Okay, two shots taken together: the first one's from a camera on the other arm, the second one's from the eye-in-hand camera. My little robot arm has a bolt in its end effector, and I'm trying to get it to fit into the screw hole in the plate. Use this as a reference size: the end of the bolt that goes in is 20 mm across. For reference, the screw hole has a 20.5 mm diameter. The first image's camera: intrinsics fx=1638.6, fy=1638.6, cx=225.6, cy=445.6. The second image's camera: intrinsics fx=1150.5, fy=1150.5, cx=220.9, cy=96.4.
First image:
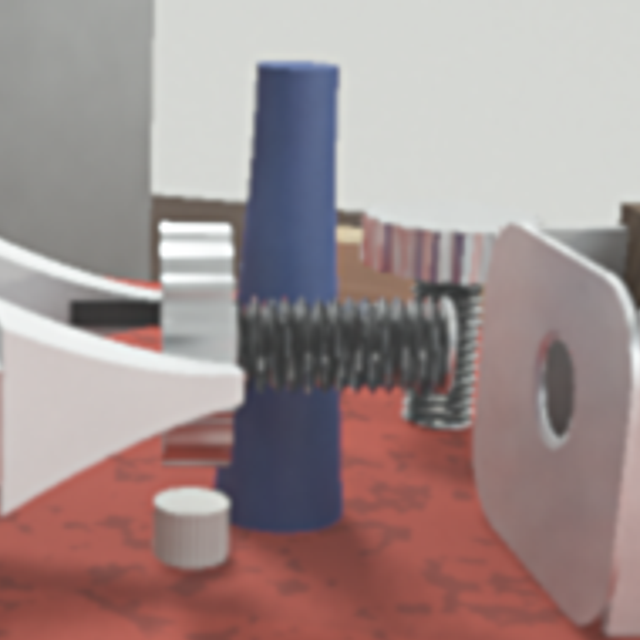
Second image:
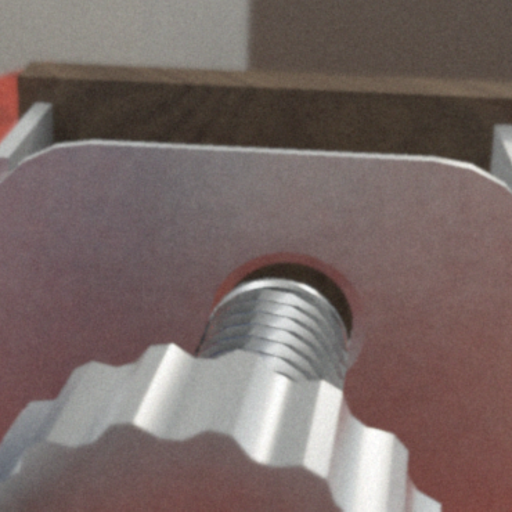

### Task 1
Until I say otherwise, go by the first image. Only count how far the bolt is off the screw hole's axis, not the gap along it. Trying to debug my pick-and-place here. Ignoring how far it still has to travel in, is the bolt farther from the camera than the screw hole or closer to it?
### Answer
Closer

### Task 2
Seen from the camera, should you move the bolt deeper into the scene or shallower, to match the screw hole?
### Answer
Deeper

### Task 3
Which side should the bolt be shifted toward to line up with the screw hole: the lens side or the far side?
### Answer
the far side

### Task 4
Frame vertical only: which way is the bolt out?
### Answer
Toward the top

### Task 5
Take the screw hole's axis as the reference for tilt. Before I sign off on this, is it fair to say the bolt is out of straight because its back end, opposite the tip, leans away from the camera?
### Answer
Yes

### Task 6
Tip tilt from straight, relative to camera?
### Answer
6.2° toward the camera.

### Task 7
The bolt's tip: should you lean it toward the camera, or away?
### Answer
away
